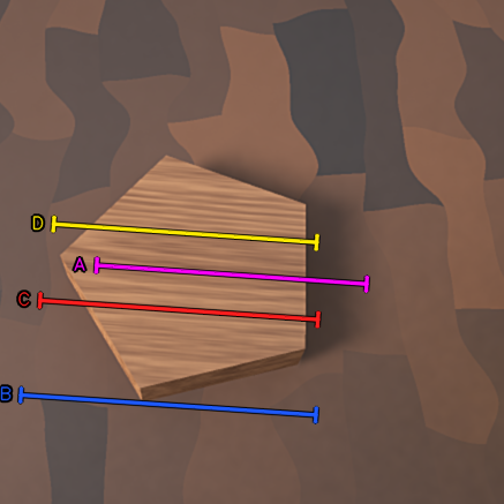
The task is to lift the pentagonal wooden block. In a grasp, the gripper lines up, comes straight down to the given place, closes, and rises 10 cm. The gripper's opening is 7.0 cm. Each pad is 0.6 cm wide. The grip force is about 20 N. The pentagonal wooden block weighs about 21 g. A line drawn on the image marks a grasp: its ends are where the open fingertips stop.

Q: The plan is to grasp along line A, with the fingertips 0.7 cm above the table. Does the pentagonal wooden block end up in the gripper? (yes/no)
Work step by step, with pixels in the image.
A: Open fingertips: [96, 265] and [366, 283]
Way in: a finger hits the pentagonal wooden block at [90, 266].
Answer: no
